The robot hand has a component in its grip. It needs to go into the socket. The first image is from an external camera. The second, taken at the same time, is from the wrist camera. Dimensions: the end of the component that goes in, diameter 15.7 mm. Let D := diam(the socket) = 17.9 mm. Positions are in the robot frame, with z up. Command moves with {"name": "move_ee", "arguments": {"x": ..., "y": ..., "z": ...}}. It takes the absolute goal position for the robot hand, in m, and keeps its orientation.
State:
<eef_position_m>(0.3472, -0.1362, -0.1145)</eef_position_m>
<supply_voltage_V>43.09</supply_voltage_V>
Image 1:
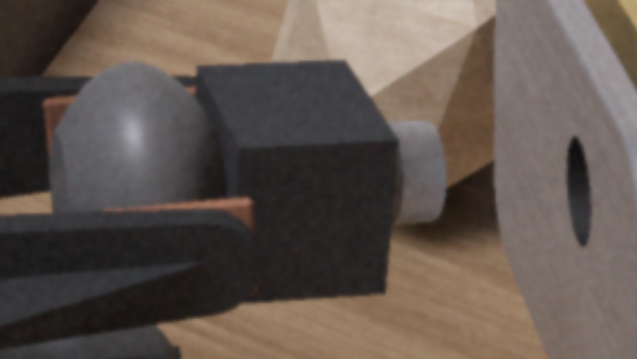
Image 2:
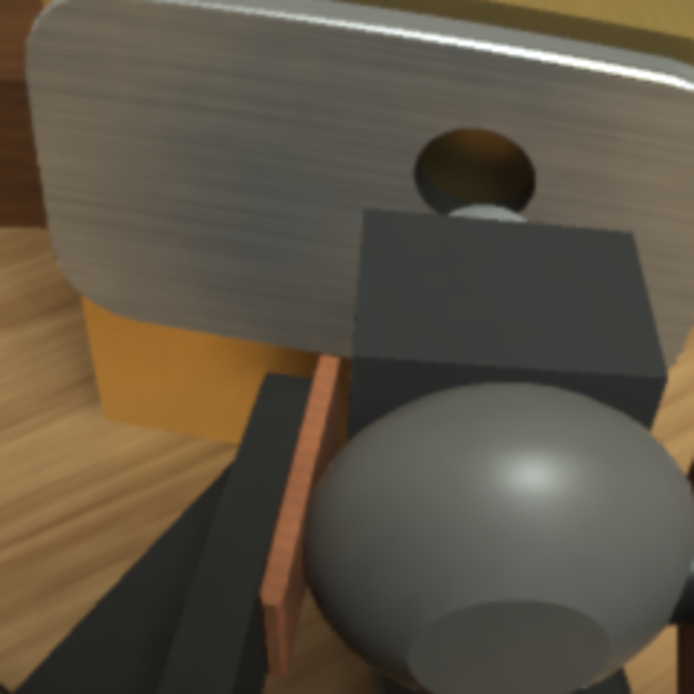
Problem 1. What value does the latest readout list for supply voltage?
43.09 V
